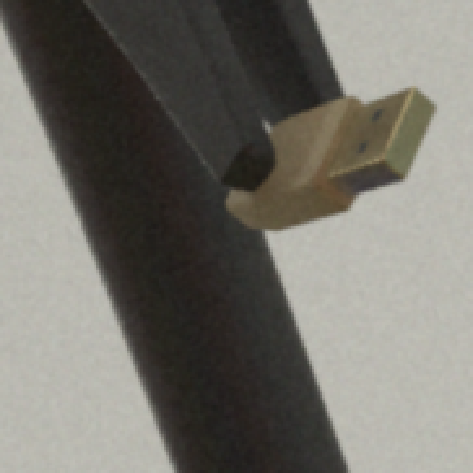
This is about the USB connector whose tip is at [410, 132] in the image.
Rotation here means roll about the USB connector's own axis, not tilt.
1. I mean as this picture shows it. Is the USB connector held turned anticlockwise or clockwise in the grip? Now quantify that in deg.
clockwise, 30°

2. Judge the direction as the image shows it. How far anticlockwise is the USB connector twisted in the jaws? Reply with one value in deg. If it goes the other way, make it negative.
-30

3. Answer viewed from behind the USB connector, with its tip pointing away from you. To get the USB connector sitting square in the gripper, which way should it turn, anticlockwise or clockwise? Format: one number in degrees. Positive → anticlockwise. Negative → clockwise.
-30

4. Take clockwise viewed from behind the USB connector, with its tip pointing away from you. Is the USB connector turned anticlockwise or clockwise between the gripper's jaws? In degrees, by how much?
anticlockwise, 30°
